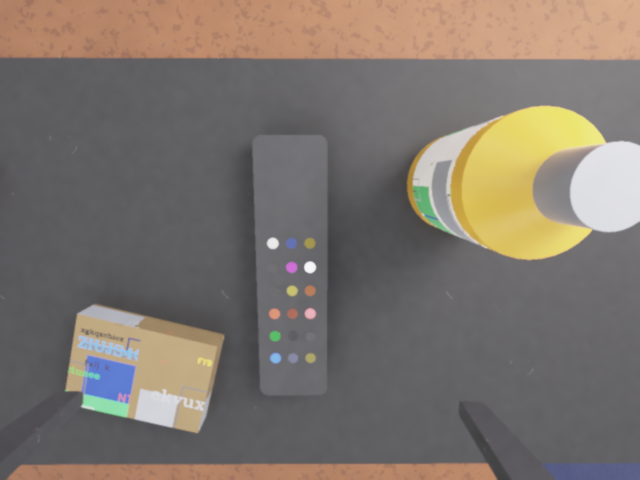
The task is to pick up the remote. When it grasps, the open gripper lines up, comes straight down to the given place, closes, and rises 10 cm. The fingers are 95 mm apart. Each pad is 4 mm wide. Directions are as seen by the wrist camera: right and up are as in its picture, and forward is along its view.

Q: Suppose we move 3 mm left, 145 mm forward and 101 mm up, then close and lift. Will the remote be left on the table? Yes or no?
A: No
